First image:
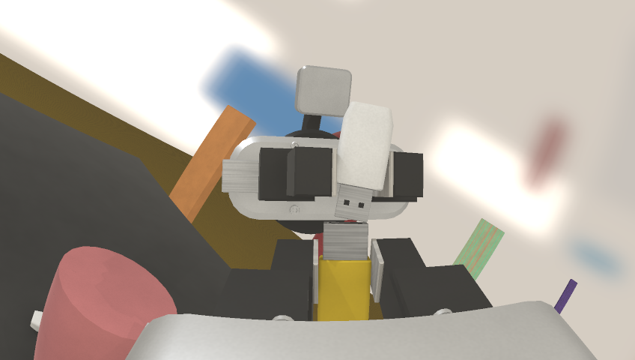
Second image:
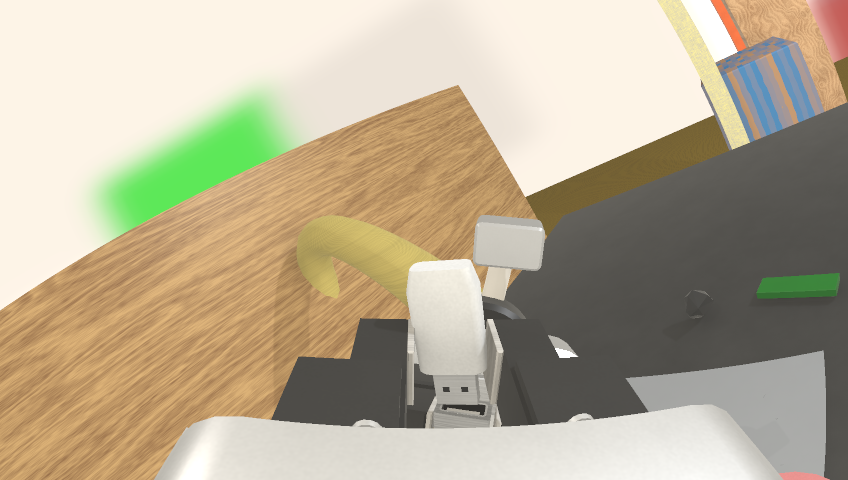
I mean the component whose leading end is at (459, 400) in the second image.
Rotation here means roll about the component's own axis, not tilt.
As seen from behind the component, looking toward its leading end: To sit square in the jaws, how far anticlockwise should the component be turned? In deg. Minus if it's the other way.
15
